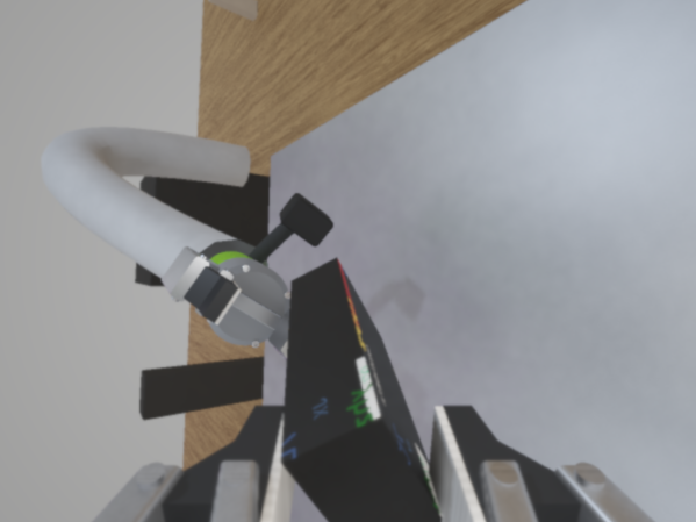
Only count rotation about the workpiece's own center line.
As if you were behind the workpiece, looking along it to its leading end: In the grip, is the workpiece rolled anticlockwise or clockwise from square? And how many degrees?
27 degrees anticlockwise
